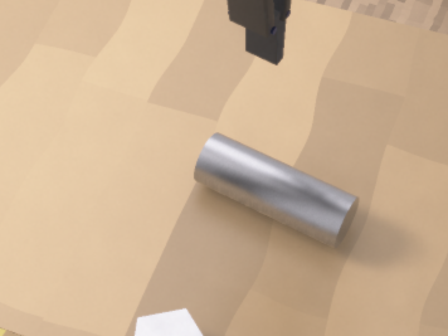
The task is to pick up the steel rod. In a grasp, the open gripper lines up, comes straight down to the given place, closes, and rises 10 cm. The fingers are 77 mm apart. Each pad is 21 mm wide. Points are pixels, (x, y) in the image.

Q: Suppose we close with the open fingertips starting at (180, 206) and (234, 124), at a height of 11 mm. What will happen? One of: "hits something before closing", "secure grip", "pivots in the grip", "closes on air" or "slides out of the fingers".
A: pivots in the grip
